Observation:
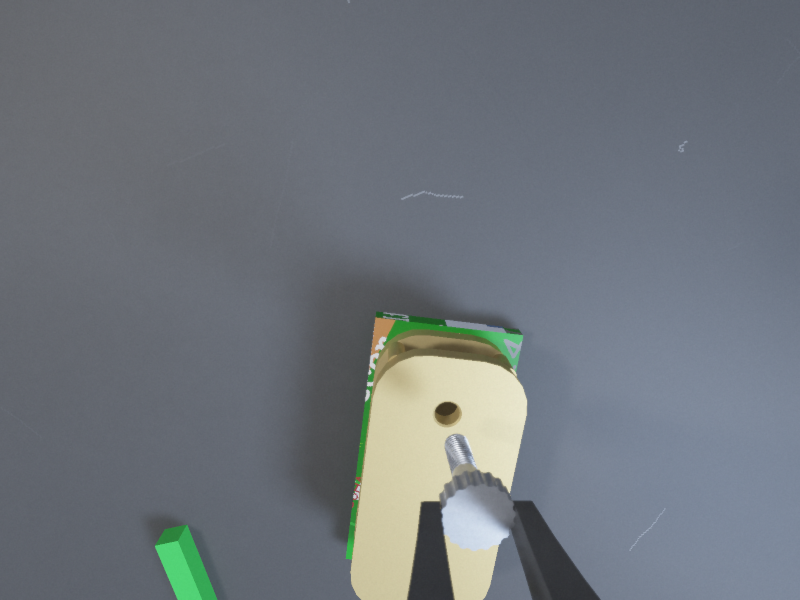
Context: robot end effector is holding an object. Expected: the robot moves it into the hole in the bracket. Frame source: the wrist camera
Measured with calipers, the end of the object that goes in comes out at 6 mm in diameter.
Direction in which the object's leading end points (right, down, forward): [-0.04, -0.22, 0.97]
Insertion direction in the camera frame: [-0.02, -0.26, 0.97]
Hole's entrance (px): [447, 414]
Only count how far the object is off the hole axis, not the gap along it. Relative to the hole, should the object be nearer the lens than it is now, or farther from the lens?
Nearer
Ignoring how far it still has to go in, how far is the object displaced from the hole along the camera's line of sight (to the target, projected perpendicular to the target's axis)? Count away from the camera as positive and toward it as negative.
+0.7 mm
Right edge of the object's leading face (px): [467, 441]
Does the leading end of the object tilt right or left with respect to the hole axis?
Left
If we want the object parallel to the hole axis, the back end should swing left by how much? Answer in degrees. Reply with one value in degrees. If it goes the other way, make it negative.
2
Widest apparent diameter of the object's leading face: 24 px
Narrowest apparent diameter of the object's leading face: 21 px
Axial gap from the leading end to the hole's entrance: 14.1 mm
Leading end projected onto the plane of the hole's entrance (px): [449, 416]
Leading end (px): [456, 443]
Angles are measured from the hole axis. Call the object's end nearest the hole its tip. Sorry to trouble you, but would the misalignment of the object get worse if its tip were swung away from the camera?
Yes
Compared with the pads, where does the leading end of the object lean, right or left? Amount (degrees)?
Left, 2 deg
